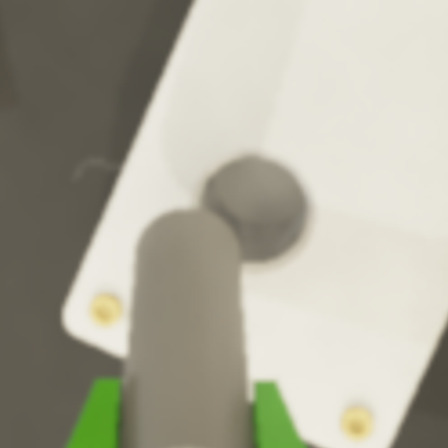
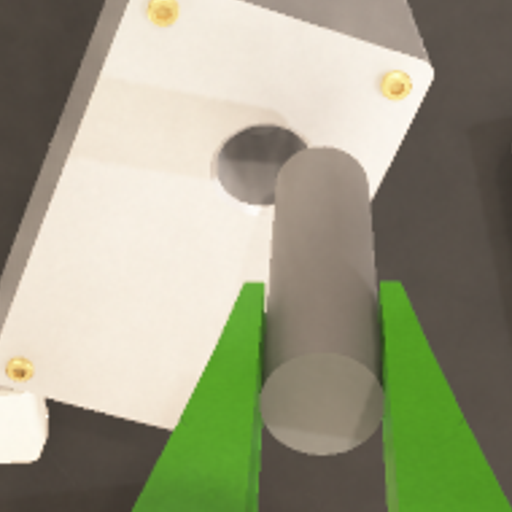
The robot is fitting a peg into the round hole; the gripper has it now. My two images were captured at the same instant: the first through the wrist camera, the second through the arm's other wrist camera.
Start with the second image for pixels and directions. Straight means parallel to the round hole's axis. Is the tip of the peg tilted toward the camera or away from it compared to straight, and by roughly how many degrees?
Away from the camera, 10°
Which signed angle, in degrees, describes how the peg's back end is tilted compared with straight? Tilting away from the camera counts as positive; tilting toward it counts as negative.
-10°
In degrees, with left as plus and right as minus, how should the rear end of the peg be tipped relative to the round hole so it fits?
-5°
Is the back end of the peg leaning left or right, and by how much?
Left, 5°
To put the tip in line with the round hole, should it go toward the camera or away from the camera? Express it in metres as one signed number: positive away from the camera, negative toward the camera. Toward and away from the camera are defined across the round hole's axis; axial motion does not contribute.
0.0025
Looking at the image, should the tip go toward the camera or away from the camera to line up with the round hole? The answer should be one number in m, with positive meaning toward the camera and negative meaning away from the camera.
-0.0025
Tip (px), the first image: [186, 256]
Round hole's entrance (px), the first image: [252, 212]
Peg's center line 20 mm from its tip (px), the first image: [186, 322]
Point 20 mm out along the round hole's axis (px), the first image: [242, 248]
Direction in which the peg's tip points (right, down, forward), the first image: [0.00, -0.24, 0.97]
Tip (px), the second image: [322, 189]
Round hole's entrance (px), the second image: [264, 170]
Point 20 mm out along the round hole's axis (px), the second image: [274, 238]
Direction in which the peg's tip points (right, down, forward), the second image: [0.00, -0.24, 0.97]
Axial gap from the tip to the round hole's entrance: 0.0122 m
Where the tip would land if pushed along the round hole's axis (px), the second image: [314, 149]
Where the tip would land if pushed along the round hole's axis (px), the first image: [196, 234]
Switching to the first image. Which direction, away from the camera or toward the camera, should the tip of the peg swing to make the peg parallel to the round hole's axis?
Away
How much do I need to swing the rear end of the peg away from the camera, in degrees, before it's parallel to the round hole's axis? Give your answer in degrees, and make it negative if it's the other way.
-6
